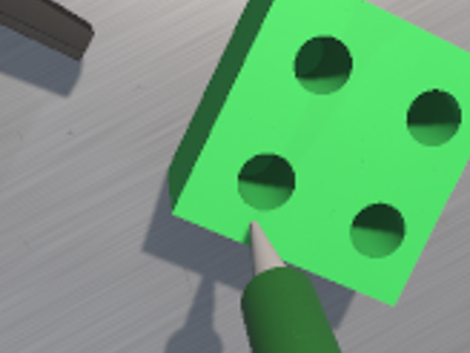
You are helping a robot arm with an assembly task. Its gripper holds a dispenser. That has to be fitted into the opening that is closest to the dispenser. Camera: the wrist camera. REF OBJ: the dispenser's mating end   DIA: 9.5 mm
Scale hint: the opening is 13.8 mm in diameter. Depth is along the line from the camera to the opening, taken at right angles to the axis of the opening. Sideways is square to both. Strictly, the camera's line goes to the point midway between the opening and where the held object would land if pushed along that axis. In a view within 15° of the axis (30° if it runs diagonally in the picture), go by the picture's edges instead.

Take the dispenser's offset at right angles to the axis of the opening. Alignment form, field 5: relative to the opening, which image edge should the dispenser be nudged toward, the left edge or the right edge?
Right edge

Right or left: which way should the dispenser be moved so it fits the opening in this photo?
right

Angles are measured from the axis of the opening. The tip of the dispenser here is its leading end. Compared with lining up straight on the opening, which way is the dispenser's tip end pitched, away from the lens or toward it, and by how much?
Toward the lens, 8°

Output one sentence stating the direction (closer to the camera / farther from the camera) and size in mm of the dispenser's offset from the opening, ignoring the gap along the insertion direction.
The dispenser is 8 mm farther from the camera.

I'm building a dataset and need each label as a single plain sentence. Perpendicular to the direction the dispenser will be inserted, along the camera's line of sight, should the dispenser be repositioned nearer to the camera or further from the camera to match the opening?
It should be repositioned nearer to the camera.

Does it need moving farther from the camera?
No.
